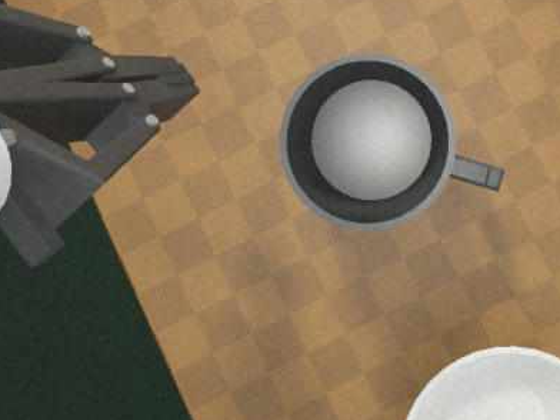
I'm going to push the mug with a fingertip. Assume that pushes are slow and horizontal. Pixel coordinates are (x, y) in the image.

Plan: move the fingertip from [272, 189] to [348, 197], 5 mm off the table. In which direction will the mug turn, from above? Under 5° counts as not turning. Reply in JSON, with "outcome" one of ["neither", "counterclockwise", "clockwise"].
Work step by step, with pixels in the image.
In the image, it goes mostly right.
The center of mass is at [380, 143].
The push's line passes below the center of mass.
Pushing right, below the center of mass, turns it counterclockwise.
Answer: {"outcome": "counterclockwise"}
